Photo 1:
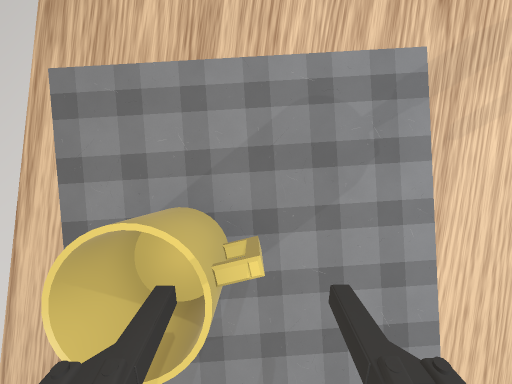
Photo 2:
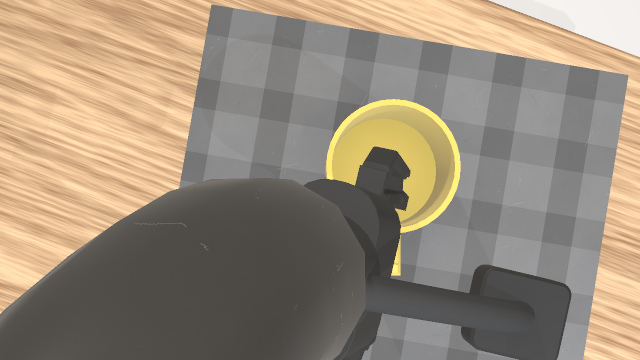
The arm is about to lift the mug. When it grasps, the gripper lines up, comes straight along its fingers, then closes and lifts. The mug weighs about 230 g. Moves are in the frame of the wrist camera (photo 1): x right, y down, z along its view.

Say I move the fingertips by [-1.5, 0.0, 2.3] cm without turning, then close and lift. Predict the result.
It's held firmly, and lifts cleanly.

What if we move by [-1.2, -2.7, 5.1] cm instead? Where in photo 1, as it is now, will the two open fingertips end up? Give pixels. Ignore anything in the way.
[185, 223] and [289, 222]

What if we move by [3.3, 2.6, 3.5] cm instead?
[247, 310] and [363, 309]

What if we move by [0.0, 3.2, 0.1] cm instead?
[176, 360] and [328, 358]

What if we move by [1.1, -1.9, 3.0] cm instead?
[211, 241] and [330, 241]
